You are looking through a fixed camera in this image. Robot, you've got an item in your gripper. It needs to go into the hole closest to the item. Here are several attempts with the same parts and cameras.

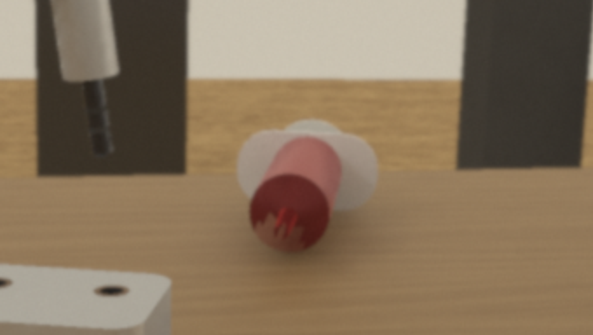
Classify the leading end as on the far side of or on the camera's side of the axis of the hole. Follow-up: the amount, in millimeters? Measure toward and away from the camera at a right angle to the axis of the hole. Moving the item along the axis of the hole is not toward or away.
1 mm to the camera's side
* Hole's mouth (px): (111, 290)

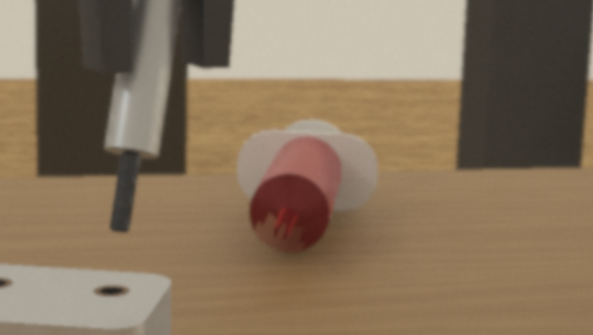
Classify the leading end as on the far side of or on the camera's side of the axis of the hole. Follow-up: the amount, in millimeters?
4 mm to the camera's side
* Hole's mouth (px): (111, 290)

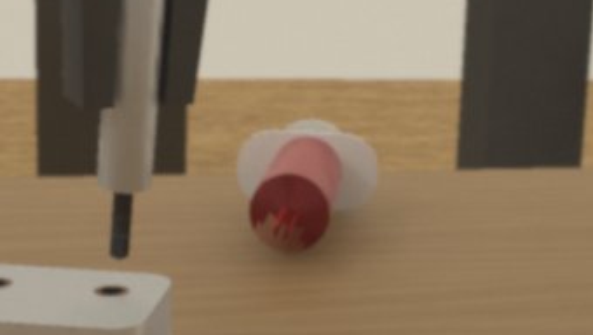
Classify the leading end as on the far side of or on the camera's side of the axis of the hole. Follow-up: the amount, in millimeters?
2 mm to the far side
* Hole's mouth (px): (111, 290)

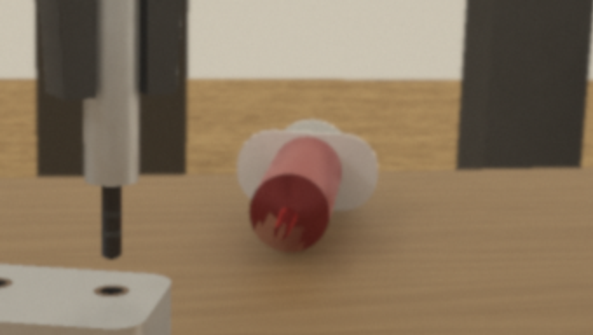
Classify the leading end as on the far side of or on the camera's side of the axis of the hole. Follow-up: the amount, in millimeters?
0 mm
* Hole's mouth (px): (111, 290)

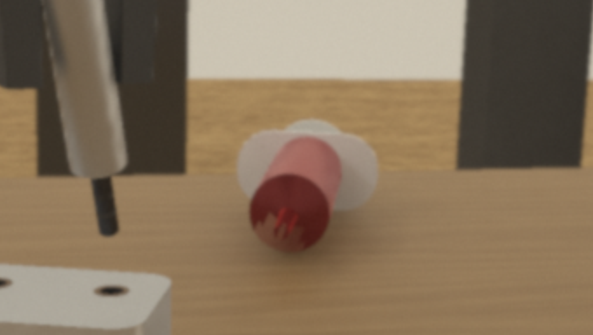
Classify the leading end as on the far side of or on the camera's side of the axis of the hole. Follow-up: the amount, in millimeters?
5 mm to the camera's side
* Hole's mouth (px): (111, 290)

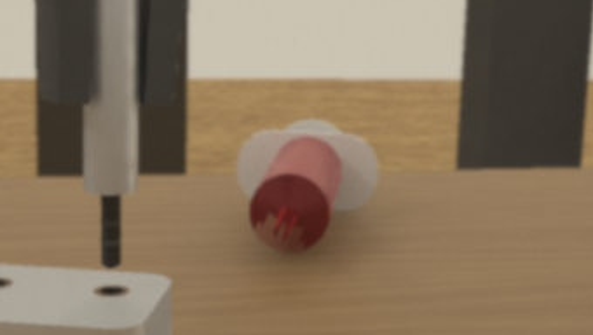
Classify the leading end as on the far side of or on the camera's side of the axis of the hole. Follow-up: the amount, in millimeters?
0 mm
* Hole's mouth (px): (111, 290)

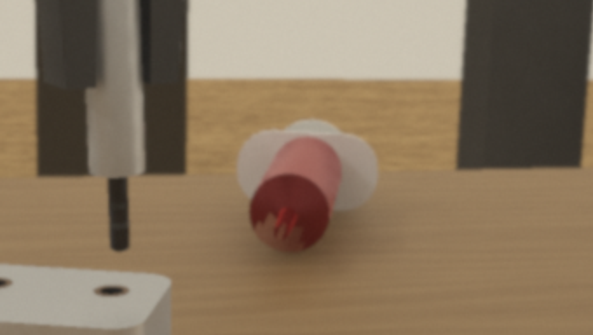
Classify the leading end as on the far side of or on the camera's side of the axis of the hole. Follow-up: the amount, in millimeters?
3 mm to the camera's side
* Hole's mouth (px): (111, 290)

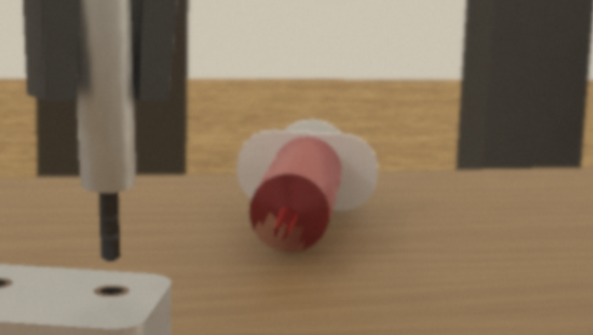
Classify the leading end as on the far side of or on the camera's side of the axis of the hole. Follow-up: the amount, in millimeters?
0 mm
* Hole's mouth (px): (111, 290)
